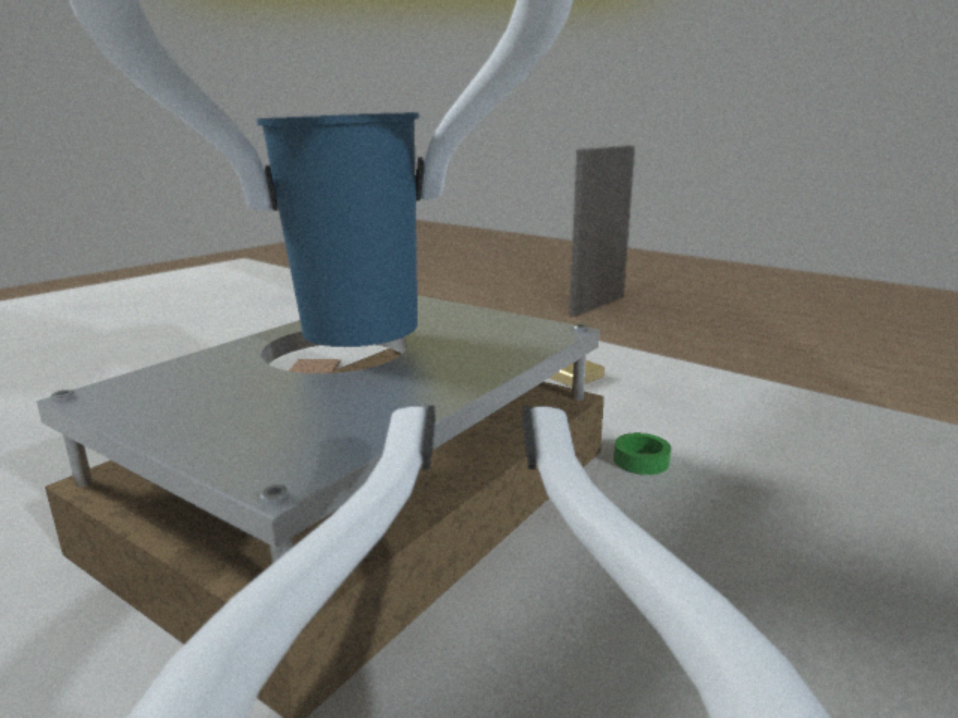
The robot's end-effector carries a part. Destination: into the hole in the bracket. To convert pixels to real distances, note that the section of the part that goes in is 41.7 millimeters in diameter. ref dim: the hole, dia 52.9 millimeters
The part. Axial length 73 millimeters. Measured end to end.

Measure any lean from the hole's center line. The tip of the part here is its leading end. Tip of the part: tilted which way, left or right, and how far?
2° to the right

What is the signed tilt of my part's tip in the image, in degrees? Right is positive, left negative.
2°

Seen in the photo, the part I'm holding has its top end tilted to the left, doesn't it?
Yes

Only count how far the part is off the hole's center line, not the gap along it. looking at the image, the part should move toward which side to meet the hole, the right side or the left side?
the left side
